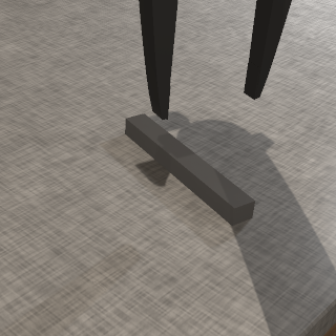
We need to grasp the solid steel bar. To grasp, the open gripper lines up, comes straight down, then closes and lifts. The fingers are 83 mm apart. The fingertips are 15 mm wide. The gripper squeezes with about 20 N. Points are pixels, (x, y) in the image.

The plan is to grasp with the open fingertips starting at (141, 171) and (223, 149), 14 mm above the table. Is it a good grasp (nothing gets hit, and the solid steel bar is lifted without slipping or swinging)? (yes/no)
yes
